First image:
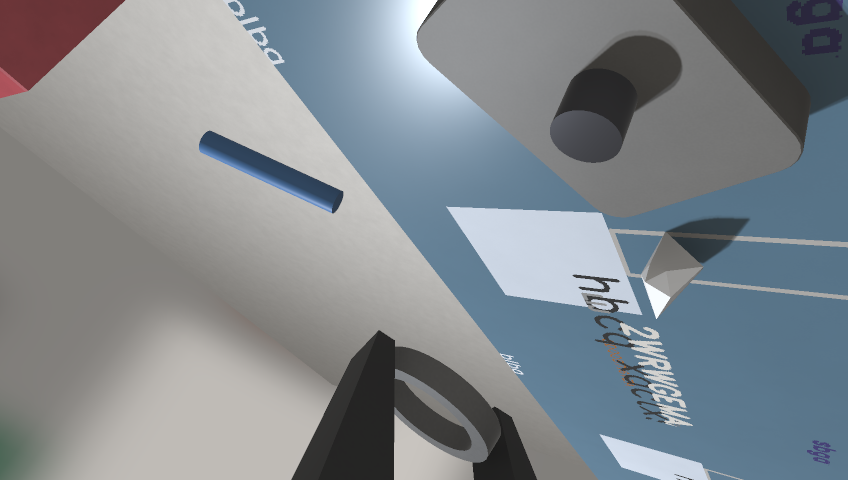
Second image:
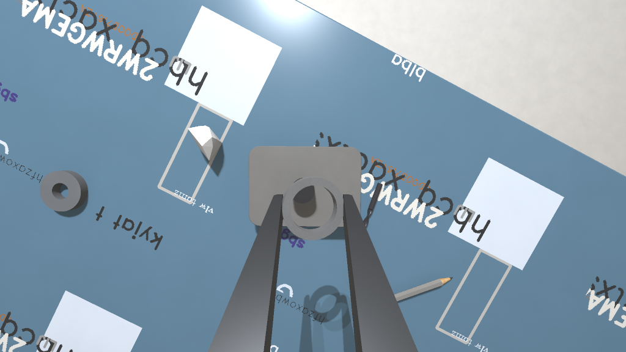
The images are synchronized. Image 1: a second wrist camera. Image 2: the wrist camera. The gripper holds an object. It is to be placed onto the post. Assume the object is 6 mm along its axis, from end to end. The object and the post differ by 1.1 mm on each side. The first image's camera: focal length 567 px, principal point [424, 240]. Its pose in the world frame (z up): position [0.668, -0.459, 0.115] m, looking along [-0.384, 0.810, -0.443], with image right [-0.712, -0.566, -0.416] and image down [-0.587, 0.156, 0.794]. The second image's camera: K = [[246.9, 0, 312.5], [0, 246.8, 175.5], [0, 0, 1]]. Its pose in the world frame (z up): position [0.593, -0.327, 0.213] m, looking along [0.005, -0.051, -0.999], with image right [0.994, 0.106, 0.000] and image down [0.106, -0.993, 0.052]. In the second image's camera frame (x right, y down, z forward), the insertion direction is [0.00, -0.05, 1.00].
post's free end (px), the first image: [585, 137]
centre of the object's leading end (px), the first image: [440, 394]
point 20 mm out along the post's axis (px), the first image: [564, 187]
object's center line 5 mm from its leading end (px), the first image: [428, 411]
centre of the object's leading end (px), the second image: [311, 206]
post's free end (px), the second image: [302, 191]
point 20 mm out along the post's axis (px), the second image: [301, 194]
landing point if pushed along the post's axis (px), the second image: [312, 189]
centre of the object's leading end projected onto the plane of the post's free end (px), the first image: [560, 122]

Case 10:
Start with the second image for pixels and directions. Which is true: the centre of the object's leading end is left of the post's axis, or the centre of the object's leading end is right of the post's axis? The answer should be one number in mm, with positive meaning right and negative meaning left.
9

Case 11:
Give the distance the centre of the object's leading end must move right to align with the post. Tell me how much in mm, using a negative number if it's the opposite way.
-9

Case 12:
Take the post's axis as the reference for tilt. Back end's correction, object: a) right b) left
b

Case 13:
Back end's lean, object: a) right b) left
a

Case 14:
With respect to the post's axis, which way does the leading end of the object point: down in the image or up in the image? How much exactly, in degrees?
up, 1.2°

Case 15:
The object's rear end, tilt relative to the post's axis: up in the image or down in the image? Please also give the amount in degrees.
down, 1.2°

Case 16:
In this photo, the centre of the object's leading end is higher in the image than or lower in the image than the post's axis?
higher

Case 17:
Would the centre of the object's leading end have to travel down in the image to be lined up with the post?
yes

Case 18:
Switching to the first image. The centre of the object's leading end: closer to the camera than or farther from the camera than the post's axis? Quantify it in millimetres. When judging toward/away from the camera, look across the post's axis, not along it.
closer, 3 mm

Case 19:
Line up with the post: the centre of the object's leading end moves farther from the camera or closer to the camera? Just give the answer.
farther
